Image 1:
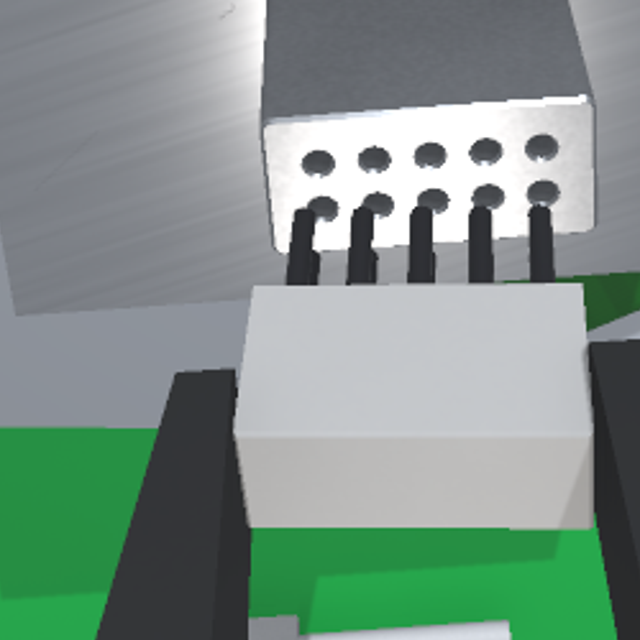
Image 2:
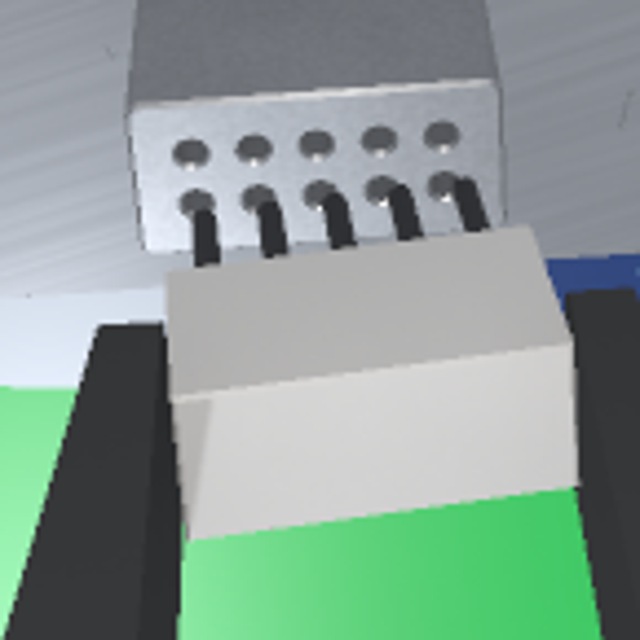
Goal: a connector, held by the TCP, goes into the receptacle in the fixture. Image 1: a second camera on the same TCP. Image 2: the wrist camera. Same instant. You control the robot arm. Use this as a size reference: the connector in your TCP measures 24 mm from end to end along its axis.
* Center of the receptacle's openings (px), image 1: (431, 179)
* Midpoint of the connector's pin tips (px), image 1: (423, 235)
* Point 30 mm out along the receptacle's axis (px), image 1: (456, 430)
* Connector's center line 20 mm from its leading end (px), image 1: (417, 432)
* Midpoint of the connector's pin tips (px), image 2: (337, 232)
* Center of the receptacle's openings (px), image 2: (318, 170)
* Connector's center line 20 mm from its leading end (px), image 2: (371, 401)
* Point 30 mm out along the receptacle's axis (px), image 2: (331, 465)
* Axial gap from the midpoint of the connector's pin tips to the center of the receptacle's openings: 7.6 mm
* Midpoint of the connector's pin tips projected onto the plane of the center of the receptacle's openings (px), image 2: (333, 168)
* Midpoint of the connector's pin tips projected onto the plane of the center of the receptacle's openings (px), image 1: (418, 180)

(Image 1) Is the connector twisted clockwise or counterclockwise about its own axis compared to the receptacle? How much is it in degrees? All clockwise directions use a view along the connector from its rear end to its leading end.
0°

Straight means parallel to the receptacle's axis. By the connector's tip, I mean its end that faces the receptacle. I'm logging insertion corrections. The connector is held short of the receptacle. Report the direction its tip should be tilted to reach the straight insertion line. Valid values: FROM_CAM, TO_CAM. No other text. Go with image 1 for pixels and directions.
FROM_CAM

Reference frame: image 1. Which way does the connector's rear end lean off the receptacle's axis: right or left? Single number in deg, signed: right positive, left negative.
-5

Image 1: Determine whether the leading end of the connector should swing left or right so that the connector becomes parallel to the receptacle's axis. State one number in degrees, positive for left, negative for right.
+5

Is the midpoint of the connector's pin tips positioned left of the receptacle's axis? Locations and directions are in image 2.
No

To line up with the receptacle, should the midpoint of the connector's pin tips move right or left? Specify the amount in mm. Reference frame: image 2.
Left, 1.2 mm
